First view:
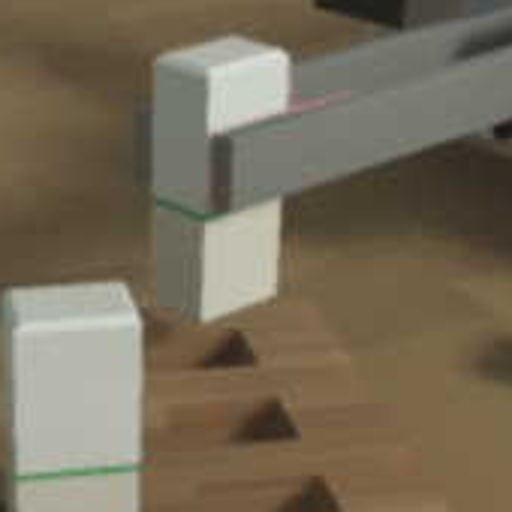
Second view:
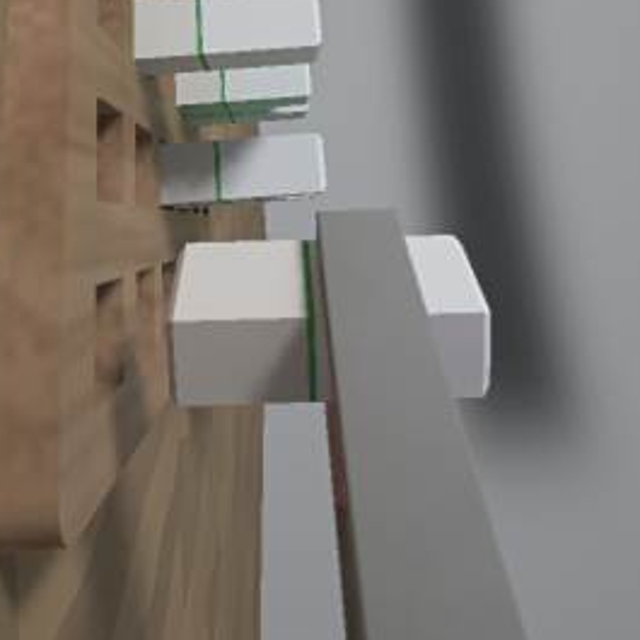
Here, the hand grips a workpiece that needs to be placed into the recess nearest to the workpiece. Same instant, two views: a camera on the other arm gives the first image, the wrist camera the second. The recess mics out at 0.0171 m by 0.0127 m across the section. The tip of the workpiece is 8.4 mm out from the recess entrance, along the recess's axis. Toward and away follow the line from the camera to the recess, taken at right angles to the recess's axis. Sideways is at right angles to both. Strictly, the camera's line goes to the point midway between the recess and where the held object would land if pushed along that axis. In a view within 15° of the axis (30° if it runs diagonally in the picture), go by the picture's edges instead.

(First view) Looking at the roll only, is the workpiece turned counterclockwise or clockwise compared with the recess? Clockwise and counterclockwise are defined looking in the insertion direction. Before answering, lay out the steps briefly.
Across its tip, its midline runs from (191, 294) to (234, 312)
Matched to the recess, that would run from (205, 291) to (220, 315)
So it's rolled about 31° counterclockwise
Answer: Counterclockwise

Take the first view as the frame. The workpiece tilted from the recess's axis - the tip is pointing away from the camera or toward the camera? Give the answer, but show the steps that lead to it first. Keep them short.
If it were straight, the workpiece would be seen about 64° from end-on
It's seen about 67° from end-on
Its tail end leans 67 - 64 = 3° away from the camera, so its tip points toward the camera
Answer: Toward

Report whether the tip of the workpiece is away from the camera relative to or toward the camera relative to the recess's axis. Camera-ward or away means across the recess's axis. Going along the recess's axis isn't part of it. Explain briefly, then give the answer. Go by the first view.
The first view: tip at (212, 303), recess at (193, 350)
The second view: tip at (174, 319), recess at (110, 336)
Let g be the gap along the axis, d the offset away from the first view's camera, and s the offset to the right in the first view
s ≈ 2.5 mm
In the first view it looks 7.0 mm out along the axis: 0.89 g + 0.46 d = 7.0
In the second view it looks -1.3 mm across the axis (down is positive): 0.99 d - 0.15 s = -1.3
Solving: g = 8.3 mm, d = -0.9 mm
Answer: Toward

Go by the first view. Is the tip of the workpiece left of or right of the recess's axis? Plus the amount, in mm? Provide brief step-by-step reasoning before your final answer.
Tip at (212, 303), recess at (193, 350)
Gap along the axis ≈ 8.4 mm
Pushed straight in, it lands at (210, 354)
Its miss has a component of 16.5 px right
Scale that way ≈ 6.69 px/mm
Offset = 16.5 / 6.69 = 2.5 mm
Answer: 2.5 mm right
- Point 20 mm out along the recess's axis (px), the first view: (199, 226)
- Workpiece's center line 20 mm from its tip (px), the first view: (217, 171)
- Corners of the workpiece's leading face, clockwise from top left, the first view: (158, 306), (223, 282), (266, 300), (201, 325)
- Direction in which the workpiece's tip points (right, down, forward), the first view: [0.01, 0.85, 0.53]
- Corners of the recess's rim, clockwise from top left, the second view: (95, 285), (123, 276), (123, 381), (93, 411)
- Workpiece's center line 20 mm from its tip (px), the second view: (337, 314)
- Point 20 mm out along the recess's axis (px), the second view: (270, 323)
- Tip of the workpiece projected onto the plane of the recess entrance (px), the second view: (106, 324)

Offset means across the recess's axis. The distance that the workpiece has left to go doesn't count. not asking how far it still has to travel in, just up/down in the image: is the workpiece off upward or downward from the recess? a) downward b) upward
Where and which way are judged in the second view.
b
